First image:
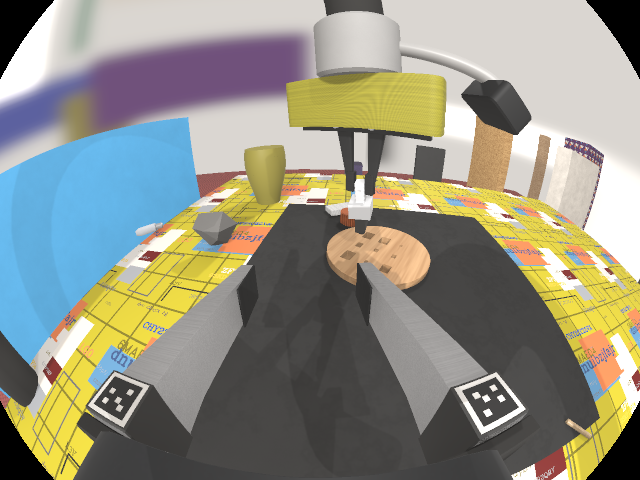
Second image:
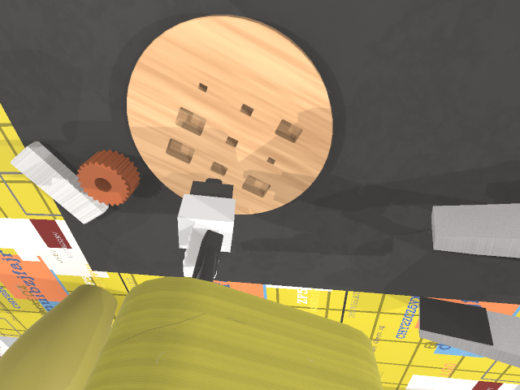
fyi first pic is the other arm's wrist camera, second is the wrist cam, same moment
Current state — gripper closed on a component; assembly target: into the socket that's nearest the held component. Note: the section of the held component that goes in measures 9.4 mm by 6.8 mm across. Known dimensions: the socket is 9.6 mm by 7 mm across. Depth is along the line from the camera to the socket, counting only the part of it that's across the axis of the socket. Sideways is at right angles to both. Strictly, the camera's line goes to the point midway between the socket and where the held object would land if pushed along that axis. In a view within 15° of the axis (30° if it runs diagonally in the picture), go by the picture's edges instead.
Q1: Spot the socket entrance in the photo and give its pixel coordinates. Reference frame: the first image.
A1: (359, 244)
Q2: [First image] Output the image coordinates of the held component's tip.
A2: (361, 232)
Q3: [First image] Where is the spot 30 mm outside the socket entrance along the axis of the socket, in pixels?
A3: (361, 221)
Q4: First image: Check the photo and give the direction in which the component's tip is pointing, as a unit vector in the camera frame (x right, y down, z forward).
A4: [0.12, 0.79, 0.59]
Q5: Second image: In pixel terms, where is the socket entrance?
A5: (219, 169)
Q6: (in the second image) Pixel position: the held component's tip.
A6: (214, 182)
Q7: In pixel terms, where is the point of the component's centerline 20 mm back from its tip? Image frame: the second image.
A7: (210, 205)
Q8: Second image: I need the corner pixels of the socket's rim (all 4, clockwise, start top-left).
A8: (213, 161), (227, 168), (223, 176), (210, 170)
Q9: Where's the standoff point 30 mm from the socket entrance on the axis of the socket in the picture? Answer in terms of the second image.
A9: (206, 197)
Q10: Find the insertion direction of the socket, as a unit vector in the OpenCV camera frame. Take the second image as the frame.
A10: [0.12, -0.58, 0.80]
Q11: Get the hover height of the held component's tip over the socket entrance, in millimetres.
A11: 17
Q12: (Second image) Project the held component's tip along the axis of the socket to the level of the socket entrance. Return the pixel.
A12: (220, 167)
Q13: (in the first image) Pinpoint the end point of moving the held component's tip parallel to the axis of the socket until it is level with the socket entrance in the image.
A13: (360, 245)
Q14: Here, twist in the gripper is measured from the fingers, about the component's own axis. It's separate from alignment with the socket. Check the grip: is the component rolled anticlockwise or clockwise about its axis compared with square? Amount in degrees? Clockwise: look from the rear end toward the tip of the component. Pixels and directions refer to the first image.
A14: 17.2° anticlockwise
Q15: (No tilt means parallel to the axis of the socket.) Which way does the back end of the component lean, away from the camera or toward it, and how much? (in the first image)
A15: Toward the camera, 7.6 degrees.
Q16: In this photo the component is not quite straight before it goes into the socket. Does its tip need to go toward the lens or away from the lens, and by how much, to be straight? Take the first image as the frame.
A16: Toward the lens, 7.6°
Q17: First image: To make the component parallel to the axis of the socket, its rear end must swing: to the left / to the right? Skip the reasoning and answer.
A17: Right
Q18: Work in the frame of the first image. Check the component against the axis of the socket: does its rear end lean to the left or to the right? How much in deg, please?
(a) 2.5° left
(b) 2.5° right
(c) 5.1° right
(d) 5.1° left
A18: d
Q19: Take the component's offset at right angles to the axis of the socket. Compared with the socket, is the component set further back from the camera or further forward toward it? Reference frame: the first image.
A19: Further forward
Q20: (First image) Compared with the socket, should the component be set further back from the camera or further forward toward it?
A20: Further back
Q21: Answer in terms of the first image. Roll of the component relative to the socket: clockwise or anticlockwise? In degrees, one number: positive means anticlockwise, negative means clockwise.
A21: 17.1
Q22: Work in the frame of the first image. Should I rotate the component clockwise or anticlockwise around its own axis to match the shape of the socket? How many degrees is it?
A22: 17.1° clockwise
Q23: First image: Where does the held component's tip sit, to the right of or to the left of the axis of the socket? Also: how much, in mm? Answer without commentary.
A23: 2 mm right
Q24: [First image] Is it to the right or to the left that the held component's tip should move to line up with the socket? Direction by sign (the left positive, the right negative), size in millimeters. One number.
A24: 2
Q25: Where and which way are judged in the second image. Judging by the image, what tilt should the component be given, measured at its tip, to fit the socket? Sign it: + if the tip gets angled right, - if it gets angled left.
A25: 9.0°
